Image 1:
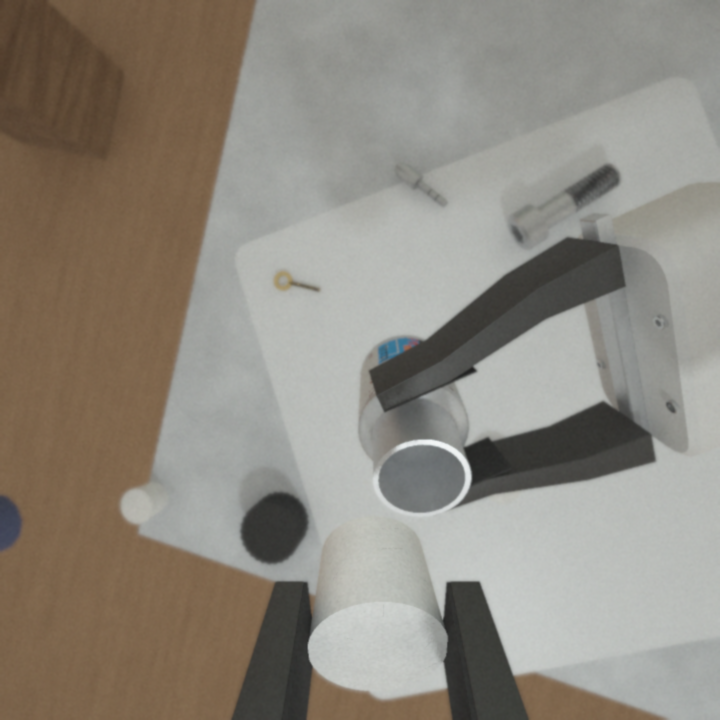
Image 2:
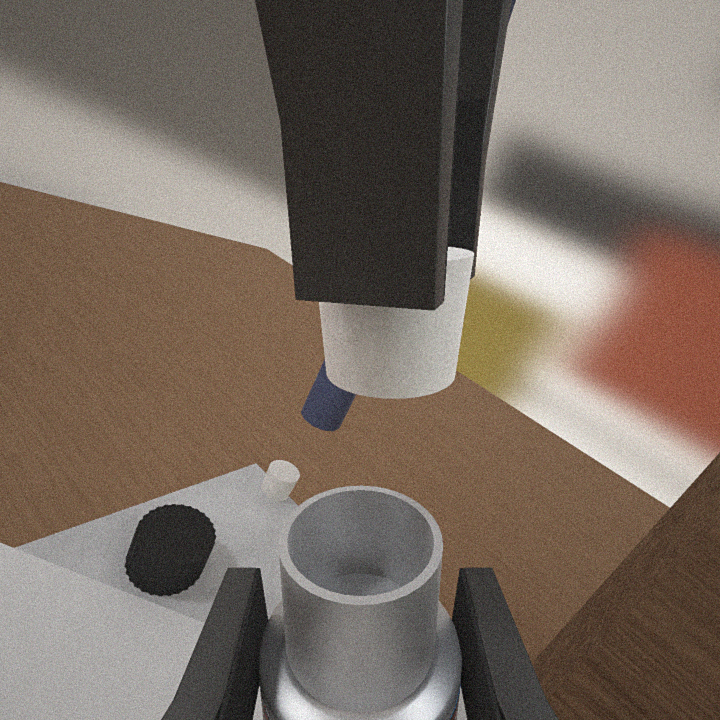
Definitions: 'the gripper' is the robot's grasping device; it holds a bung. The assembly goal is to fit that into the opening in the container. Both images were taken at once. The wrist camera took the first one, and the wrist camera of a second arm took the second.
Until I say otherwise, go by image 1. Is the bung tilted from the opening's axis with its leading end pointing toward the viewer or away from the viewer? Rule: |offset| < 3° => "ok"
ok

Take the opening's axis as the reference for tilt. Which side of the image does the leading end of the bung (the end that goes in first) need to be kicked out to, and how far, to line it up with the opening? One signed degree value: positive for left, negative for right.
-3°

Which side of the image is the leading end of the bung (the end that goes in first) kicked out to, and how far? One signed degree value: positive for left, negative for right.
3°
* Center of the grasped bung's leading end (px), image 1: [372, 554]
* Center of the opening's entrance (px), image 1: [421, 480]
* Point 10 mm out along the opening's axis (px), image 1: [425, 501]
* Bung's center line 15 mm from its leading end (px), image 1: [375, 606]
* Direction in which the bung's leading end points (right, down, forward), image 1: [-0.03, -0.40, 0.91]
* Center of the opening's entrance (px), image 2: [360, 534]
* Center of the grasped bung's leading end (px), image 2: [390, 370]
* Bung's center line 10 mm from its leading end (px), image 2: [391, 325]
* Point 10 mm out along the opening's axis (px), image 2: [360, 492]
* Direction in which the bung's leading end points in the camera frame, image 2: [0.01, 0.93, 0.36]
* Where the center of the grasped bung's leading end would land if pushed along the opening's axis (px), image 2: [386, 487]
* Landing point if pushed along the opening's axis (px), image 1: [371, 480]
